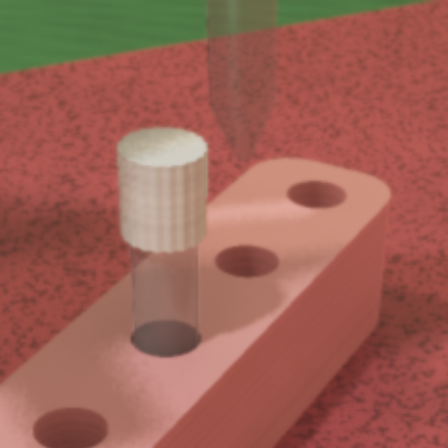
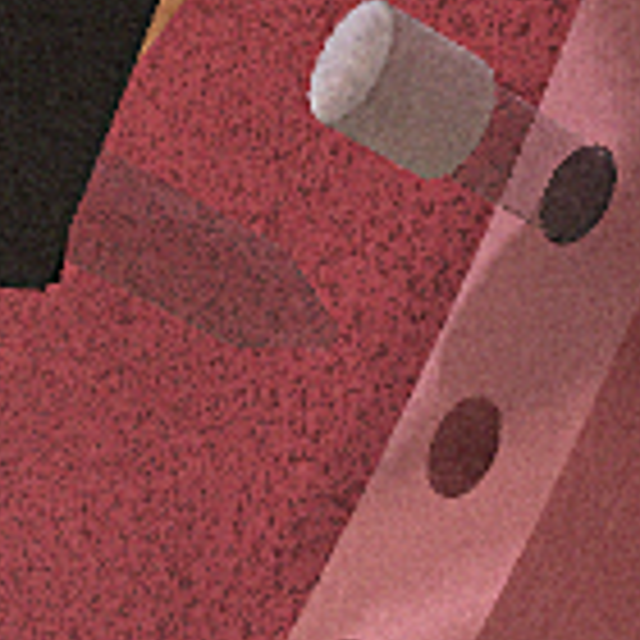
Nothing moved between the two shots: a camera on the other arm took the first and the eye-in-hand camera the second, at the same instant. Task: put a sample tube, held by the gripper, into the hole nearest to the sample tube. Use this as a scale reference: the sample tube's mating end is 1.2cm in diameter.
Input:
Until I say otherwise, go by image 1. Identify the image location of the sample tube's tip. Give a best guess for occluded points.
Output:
[243, 157]
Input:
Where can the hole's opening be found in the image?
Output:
[247, 261]
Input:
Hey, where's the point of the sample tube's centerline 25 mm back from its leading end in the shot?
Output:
[241, 17]
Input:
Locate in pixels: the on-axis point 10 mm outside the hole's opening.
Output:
[248, 213]
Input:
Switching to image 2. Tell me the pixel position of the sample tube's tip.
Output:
[329, 336]
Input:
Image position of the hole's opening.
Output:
[463, 446]
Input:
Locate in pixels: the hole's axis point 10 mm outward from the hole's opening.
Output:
[402, 418]
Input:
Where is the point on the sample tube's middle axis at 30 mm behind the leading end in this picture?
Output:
[114, 219]
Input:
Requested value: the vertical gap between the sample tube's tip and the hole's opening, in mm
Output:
23 mm
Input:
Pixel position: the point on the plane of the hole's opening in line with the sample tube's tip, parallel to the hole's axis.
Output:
[476, 406]
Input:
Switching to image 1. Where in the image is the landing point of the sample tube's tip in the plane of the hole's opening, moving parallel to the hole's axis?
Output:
[240, 273]
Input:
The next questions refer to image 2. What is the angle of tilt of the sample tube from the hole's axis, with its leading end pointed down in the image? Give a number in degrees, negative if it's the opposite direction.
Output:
3
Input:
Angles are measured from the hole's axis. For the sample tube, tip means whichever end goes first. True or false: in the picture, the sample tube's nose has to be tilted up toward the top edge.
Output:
True
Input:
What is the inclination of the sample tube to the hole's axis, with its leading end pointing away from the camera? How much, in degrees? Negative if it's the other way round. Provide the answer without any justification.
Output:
1
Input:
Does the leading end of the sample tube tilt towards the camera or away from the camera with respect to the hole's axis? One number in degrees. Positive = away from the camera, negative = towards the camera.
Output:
1
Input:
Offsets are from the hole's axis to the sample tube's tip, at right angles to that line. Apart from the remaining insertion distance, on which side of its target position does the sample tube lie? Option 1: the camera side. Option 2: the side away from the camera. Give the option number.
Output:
2
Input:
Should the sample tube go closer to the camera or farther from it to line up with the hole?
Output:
Closer
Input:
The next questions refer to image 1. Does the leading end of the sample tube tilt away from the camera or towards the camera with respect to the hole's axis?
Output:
away
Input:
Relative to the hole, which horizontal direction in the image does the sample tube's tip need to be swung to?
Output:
Left
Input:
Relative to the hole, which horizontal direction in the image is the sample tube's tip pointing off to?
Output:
Right
